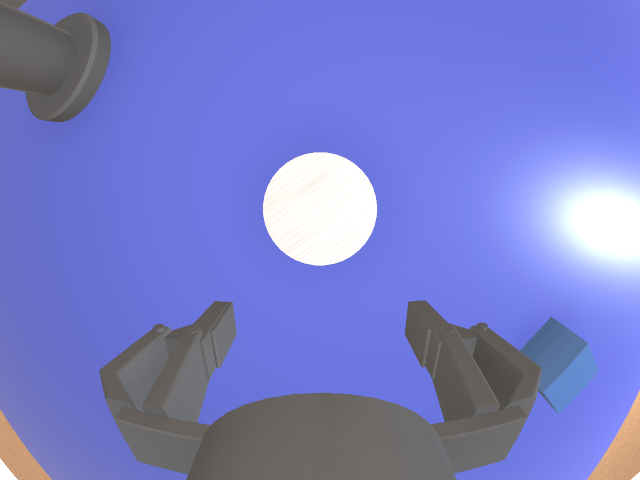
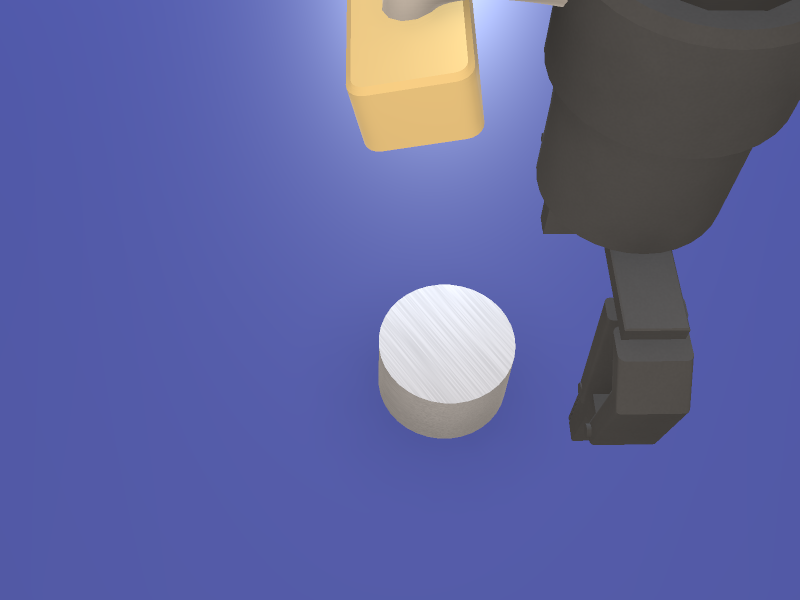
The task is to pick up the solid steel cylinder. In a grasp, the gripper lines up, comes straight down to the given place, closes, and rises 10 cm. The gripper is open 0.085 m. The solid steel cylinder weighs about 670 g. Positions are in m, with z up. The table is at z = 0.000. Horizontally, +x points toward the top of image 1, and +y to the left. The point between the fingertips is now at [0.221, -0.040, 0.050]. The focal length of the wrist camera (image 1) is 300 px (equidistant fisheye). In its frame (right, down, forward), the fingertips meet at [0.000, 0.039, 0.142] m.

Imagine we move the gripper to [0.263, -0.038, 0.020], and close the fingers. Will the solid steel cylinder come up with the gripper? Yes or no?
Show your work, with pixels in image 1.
Open fingertips: [239, 223] and [393, 223]
Their height above the table: 0.020 m
Way in: clear.
The fingers overlap it by 0.014 m from their tips.
Width at the pads: 0.055 m
Once gripped, the pads press on it head-on.
Weight: about 670 g
Center of mass: [320, 206], 0.009 m horizontally from the middle of where it's gripped
The pads can hold that.
Answer: Yes
